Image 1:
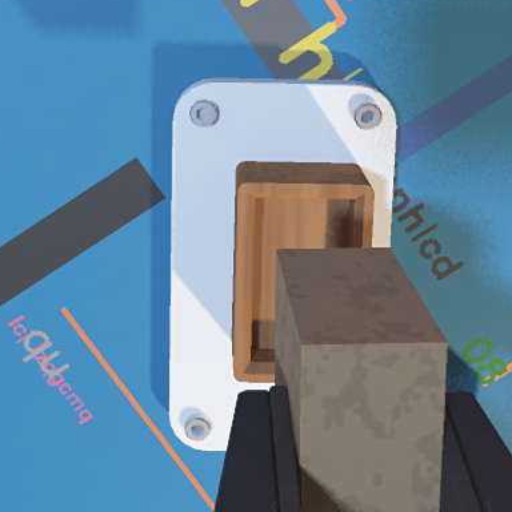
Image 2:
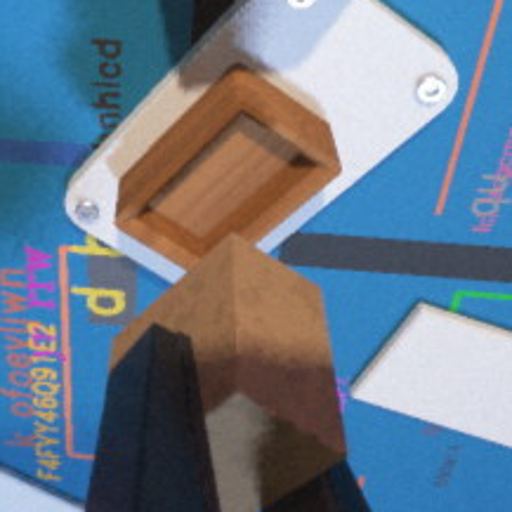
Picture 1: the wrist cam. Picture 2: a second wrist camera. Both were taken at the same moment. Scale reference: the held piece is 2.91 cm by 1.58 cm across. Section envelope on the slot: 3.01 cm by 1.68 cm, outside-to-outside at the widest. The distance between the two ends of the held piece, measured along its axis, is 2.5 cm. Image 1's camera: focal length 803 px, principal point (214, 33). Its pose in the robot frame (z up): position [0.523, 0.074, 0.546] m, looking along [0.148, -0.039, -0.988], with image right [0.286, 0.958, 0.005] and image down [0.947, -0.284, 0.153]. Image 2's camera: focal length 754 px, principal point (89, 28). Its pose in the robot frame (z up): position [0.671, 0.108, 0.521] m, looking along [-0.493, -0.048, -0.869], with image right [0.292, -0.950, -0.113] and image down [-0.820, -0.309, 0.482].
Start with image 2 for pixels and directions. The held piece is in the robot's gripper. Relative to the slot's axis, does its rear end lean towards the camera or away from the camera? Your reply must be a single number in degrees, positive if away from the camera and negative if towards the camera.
-1

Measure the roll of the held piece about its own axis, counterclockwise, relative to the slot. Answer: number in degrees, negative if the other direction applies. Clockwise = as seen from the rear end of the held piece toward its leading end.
+1

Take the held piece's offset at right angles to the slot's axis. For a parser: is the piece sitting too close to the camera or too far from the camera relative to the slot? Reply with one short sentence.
It is too far from the camera.

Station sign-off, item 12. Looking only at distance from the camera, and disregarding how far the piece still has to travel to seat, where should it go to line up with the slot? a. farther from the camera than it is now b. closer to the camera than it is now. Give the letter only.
b

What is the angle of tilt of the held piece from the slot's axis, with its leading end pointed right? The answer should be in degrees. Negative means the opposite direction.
+1
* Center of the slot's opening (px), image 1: (302, 285)
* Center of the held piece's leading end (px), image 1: (330, 345)
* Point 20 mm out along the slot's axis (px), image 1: (318, 349)
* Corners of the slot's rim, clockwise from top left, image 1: (255, 200), (356, 201), (347, 368), (250, 366)
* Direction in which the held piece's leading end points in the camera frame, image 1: [-0.04, -0.15, 0.99]
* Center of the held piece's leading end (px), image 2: (211, 313)
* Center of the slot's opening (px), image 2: (223, 198)
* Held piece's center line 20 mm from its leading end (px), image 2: (211, 440)
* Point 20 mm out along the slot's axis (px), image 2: (228, 287)
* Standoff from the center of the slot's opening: 24 mm
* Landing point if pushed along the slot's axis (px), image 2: (207, 203)
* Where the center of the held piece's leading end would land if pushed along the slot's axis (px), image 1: (310, 270)

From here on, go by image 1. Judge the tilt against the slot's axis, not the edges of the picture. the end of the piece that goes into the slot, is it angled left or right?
left

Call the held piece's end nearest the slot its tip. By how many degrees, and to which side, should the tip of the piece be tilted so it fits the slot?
2° to the right

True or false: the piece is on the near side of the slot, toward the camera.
True
